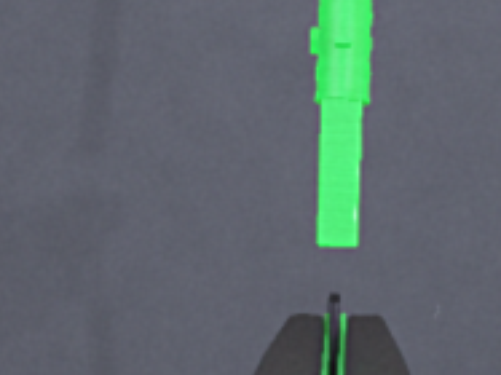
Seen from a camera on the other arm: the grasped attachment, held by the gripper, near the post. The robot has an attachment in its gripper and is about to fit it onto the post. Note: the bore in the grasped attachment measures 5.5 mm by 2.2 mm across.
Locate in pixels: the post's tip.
(334,298)
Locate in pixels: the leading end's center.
(337,244)
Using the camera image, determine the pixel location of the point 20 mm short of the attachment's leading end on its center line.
(341,116)
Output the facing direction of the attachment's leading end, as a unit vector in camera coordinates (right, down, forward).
[-0.03, 0.99, -0.11]
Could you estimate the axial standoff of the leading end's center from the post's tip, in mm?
10.2
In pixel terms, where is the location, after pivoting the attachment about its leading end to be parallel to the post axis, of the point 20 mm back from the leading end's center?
(337,117)
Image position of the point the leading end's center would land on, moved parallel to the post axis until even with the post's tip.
(338,305)
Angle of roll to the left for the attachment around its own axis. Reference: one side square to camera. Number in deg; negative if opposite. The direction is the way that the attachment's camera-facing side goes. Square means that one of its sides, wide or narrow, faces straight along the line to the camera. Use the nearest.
1
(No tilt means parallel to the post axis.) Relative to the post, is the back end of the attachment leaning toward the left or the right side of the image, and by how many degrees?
Toward the right side, 2 degrees
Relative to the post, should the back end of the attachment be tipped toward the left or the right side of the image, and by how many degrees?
Toward the left side, 2 degrees
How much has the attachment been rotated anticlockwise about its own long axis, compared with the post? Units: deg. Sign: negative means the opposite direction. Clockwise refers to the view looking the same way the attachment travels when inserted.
0
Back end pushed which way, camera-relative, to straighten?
Toward the camera.
